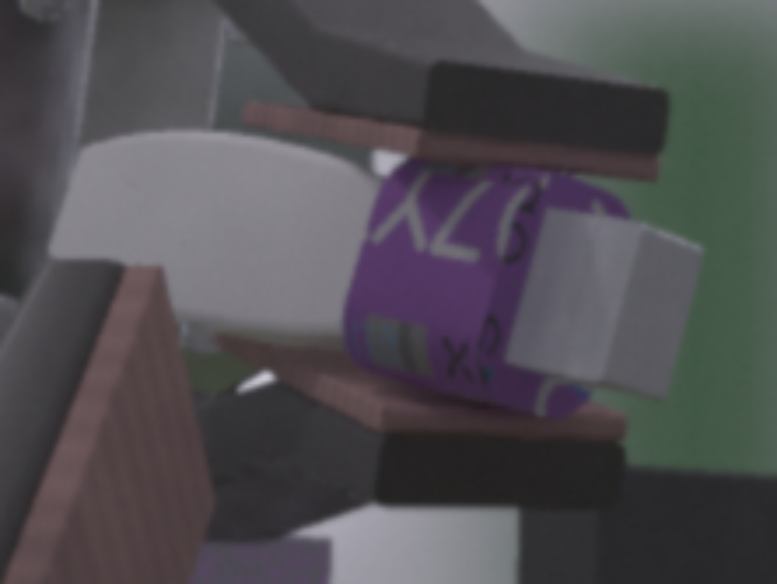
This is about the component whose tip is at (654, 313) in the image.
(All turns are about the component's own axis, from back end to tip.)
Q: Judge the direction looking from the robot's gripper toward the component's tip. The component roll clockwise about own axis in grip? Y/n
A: no
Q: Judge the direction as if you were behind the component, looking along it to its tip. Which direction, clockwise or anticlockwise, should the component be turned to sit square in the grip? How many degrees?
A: 12.3° clockwise
